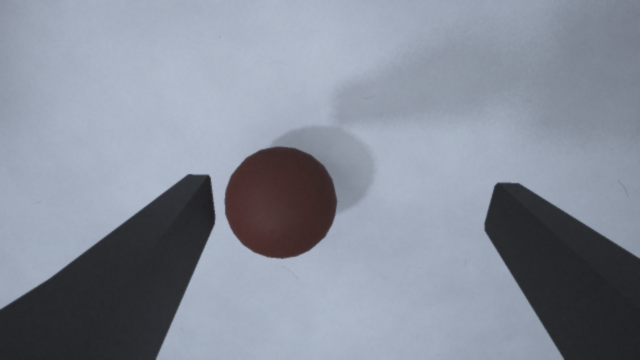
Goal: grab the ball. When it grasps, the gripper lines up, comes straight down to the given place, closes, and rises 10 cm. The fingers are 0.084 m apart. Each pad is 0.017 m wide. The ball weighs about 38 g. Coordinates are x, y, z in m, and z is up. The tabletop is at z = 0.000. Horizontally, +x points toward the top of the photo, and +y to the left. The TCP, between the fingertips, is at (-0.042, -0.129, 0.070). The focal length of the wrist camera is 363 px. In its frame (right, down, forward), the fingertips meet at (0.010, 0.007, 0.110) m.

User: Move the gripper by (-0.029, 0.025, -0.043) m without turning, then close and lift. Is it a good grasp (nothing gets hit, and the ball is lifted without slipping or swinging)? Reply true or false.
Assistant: true
